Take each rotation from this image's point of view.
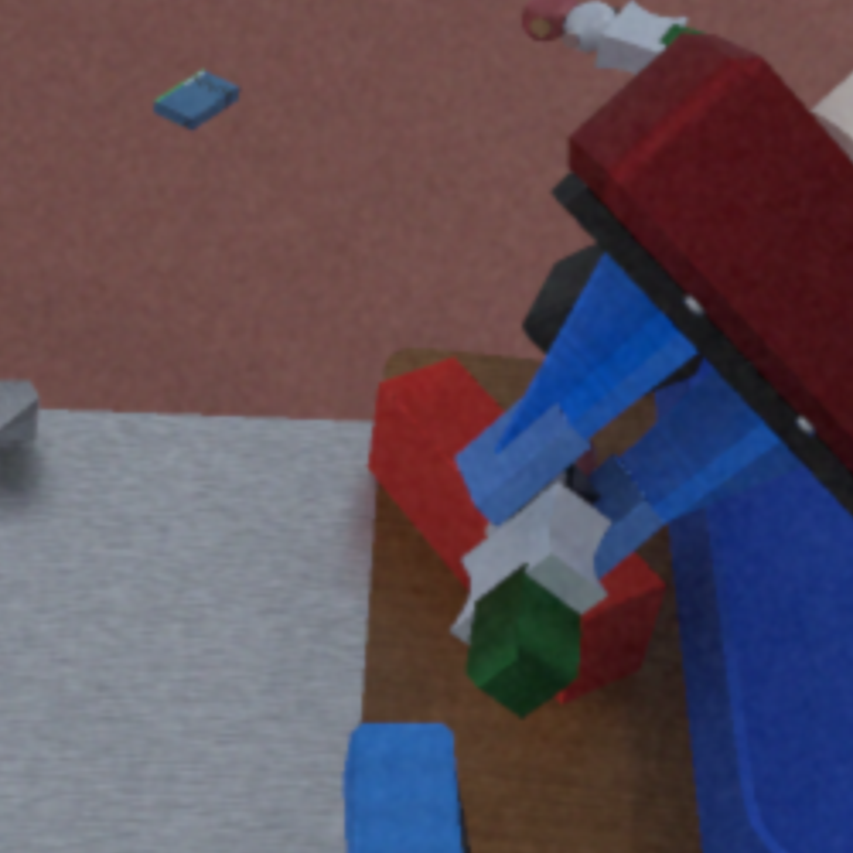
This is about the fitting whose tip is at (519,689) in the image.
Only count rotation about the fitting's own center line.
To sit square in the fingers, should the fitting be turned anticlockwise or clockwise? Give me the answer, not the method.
clockwise

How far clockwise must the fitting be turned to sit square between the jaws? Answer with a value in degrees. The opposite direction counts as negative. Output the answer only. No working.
8
